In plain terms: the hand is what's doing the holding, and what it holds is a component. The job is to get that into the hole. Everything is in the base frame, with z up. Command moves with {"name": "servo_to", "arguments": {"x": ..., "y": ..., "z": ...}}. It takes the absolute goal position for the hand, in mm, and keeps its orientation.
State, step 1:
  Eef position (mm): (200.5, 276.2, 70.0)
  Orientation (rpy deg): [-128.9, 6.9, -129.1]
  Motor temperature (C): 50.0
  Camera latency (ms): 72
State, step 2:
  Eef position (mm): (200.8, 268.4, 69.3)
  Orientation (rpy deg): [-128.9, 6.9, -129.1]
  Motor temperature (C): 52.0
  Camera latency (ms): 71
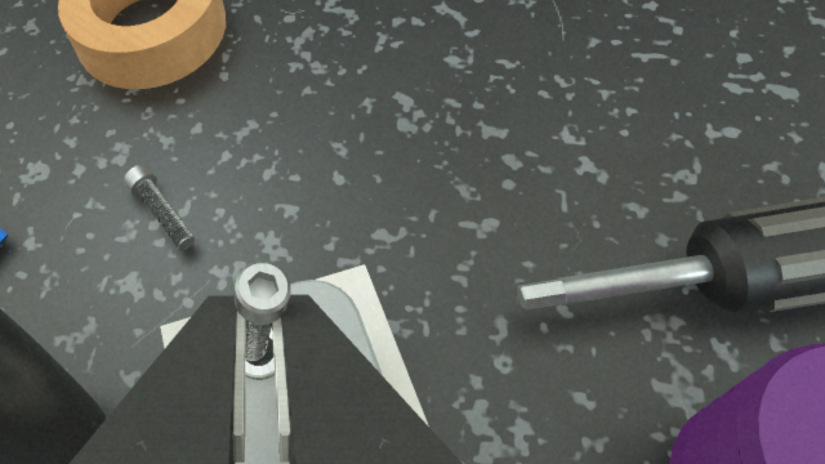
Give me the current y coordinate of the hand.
268.4
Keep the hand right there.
{"name": "servo_to", "arguments": {"x": 200.8, "y": 268.4, "z": 69.3}}
